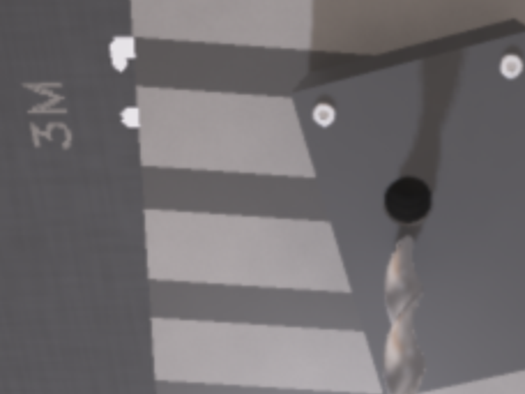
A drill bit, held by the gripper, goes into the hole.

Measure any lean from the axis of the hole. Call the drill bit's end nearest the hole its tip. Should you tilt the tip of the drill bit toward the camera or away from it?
away
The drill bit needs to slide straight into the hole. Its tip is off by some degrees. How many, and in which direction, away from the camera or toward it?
20 degrees, toward the camera.
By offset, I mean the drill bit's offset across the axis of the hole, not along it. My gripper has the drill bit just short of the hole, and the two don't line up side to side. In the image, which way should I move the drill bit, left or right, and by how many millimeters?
Right, 1 mm
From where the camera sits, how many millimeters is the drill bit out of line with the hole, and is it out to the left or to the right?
1 mm, to the left
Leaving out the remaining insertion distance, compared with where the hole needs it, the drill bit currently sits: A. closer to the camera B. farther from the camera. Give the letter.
B
